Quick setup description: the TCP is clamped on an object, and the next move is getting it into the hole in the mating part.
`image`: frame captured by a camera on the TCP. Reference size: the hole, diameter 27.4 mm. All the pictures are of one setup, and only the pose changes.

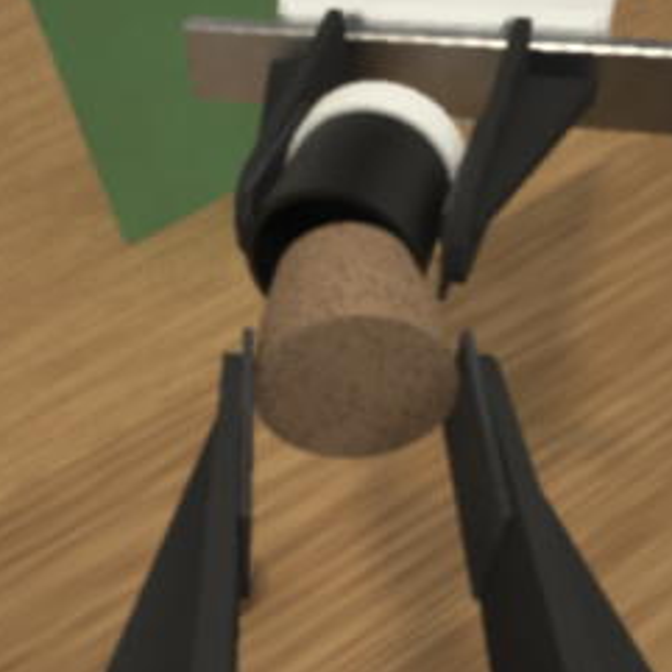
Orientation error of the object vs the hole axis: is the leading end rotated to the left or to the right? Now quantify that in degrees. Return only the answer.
Left, 18°
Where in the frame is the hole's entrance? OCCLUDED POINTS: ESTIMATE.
(330, 269)
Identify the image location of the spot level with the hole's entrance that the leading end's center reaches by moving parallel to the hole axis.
(356, 258)

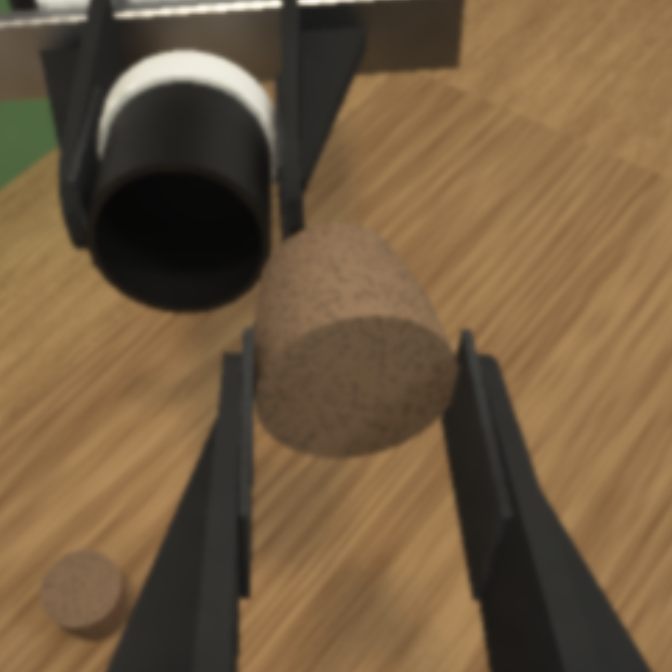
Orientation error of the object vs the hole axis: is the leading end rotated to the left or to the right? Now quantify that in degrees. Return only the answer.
Left, 6°
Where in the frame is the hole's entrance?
(179, 244)
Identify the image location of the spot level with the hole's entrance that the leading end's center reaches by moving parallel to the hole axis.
(327, 245)

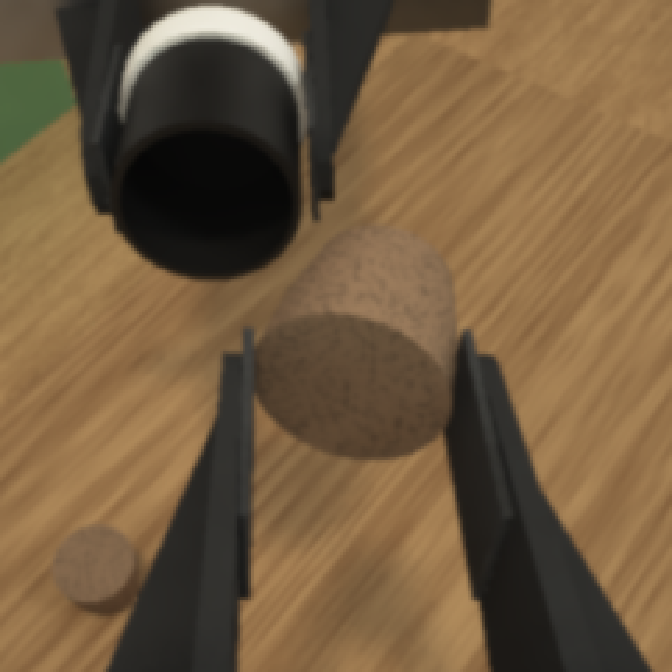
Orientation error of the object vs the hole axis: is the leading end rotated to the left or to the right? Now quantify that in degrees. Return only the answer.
Right, 16°
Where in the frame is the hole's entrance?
(206, 207)
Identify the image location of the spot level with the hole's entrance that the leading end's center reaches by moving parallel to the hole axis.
(377, 242)

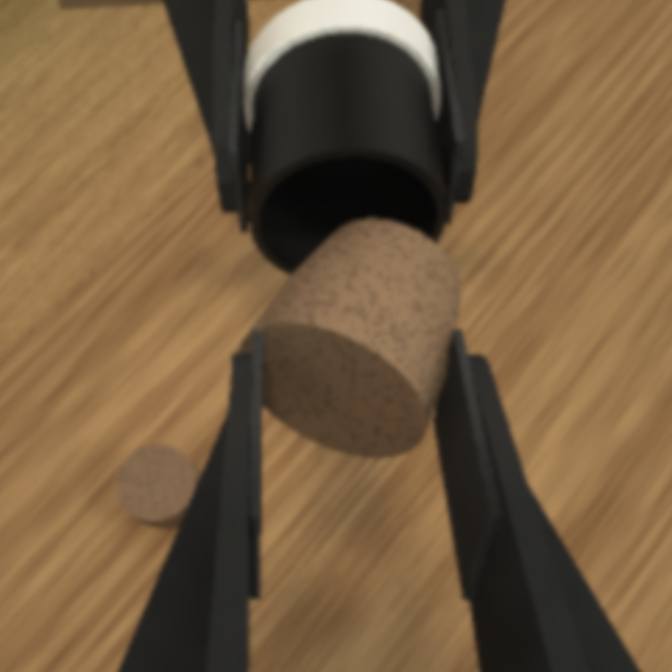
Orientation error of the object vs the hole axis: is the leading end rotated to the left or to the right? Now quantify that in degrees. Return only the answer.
Right, 24°
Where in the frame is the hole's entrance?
(347, 224)
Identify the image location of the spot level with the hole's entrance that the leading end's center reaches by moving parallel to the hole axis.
(388, 239)

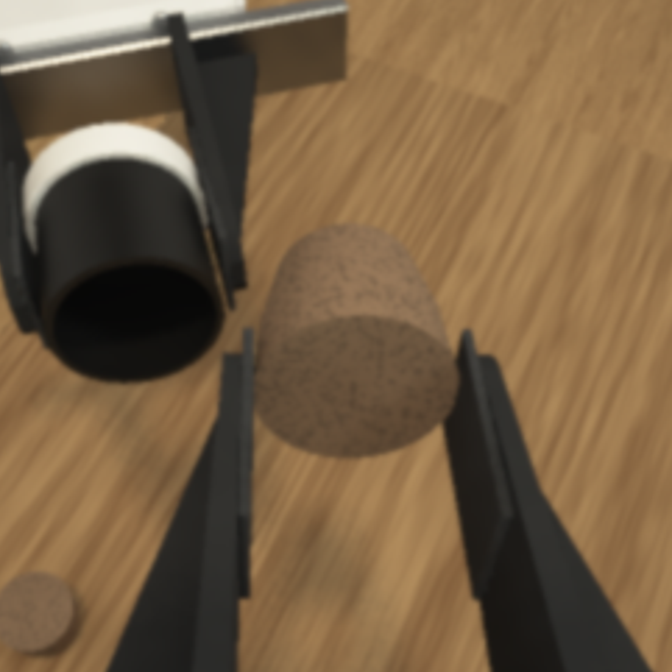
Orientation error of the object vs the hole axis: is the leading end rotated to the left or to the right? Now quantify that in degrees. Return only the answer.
Right, 12°
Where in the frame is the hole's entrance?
(136, 325)
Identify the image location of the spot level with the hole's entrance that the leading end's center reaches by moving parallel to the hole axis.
(331, 246)

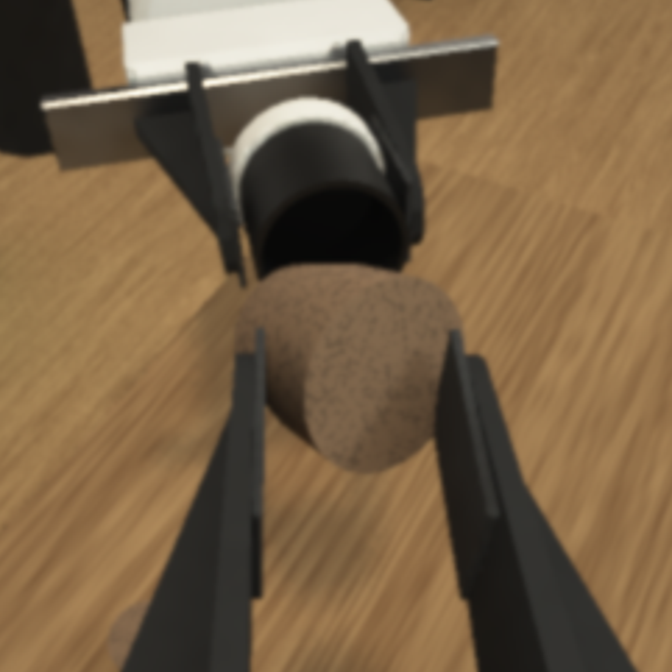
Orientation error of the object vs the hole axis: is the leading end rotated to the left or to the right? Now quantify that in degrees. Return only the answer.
Left, 28°
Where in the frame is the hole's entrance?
(332, 253)
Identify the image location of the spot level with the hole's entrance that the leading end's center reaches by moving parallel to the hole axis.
(267, 238)

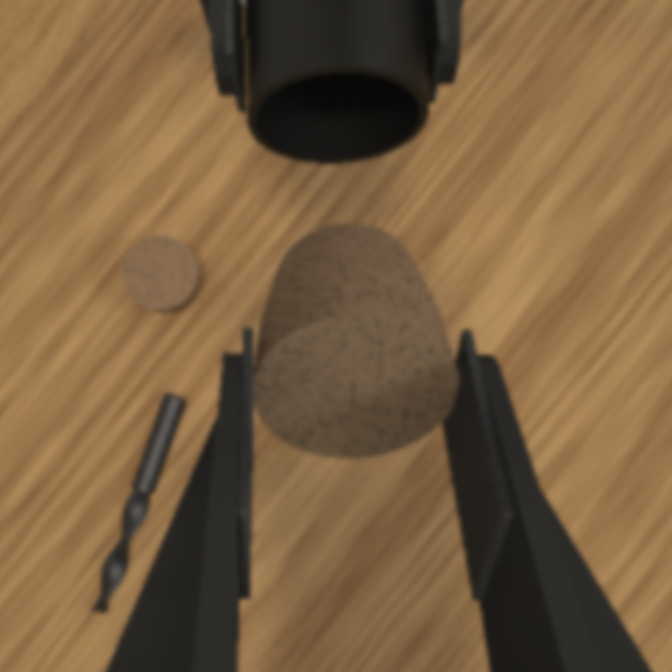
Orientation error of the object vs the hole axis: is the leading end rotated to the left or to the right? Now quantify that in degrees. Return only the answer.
Left, 2°
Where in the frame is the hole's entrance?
(337, 120)
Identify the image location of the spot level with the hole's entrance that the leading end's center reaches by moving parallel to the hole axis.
(338, 111)

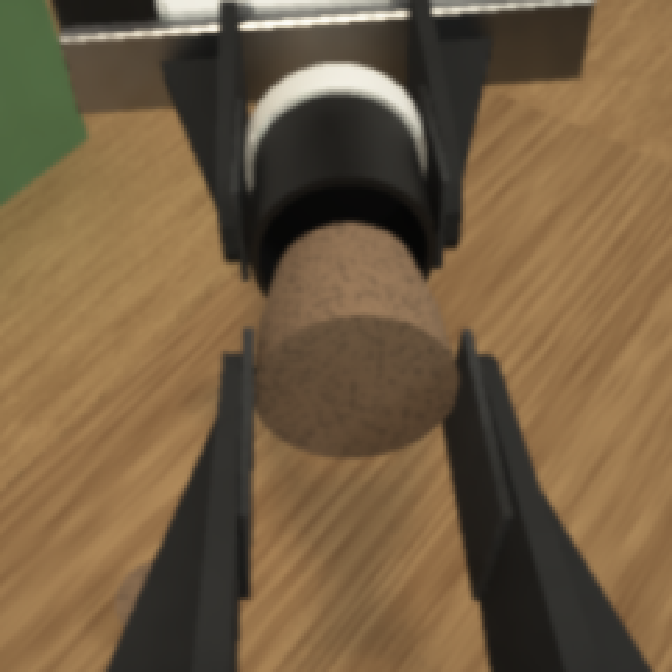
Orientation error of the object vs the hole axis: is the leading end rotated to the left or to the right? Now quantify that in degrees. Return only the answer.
0°
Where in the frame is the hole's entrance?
(343, 258)
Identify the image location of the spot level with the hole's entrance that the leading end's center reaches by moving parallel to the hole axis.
(343, 258)
